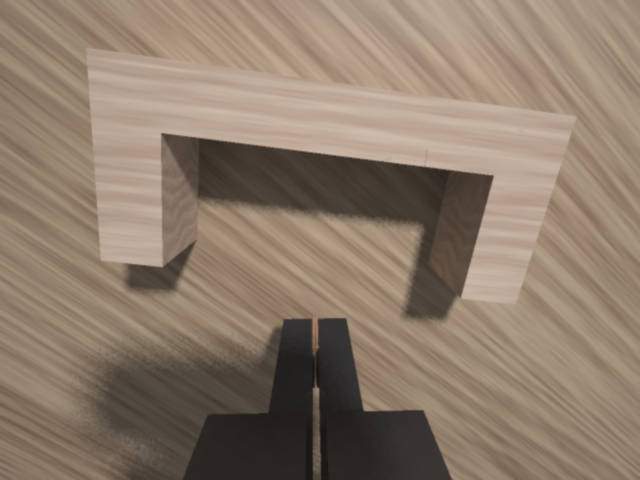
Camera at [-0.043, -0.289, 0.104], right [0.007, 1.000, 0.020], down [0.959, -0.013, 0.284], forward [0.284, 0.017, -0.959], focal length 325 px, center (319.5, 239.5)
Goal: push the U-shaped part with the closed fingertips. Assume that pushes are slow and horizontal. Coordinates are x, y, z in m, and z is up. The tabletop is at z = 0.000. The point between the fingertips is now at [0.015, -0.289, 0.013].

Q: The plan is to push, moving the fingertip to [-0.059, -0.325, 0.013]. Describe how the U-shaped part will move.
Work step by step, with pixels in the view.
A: The push goes from [315, 335] to [167, 78].
In the view, it goes mostly up.
The center of mass is at [328, 158].
The push's line passes left of the center of mass.
Pushing up, left of the center of mass, turns it clockwise.
Answer: It slides, and turns clockwise by about 20° (seen from above).
